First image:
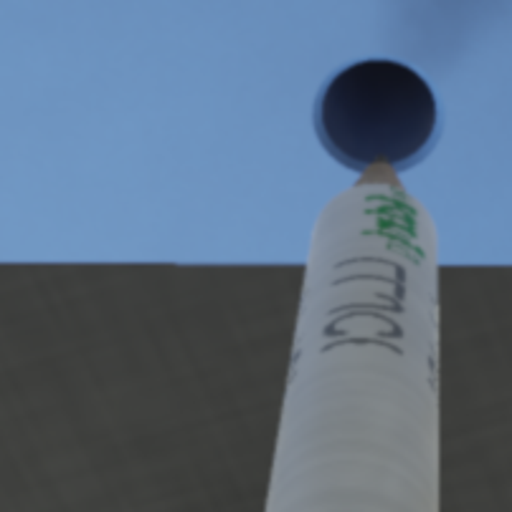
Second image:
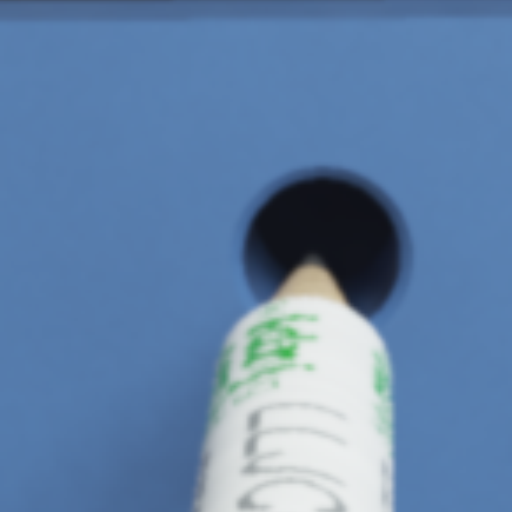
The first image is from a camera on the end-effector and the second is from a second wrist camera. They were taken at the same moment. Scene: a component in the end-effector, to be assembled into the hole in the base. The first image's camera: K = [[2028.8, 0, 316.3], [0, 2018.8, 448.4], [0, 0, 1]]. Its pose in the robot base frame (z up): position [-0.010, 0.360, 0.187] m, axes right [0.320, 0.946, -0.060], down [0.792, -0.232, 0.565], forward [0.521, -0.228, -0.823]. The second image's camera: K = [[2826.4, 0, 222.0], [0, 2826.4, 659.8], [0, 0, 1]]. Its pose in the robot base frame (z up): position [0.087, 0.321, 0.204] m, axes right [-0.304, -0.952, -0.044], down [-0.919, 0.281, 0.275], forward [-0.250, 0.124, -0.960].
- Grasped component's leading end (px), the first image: (381, 159)
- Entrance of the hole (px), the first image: (378, 116)
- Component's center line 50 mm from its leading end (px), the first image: (362, 387)
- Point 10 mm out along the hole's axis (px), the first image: (374, 166)
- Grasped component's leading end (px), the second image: (312, 262)
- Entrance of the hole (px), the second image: (321, 258)
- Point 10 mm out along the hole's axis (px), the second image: (319, 281)
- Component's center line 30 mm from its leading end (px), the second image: (299, 432)
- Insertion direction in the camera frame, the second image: [0.04, -0.28, 0.96]
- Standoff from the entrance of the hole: 0.72 cm
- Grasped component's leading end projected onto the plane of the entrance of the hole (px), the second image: (314, 247)
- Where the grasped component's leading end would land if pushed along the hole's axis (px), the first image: (384, 123)

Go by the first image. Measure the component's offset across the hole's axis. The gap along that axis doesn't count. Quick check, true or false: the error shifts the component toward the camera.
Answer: False

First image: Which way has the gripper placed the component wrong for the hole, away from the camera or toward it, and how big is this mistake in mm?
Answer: Away from the camera, 0.7 mm.

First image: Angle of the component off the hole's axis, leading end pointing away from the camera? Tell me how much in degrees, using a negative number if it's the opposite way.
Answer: +9.2
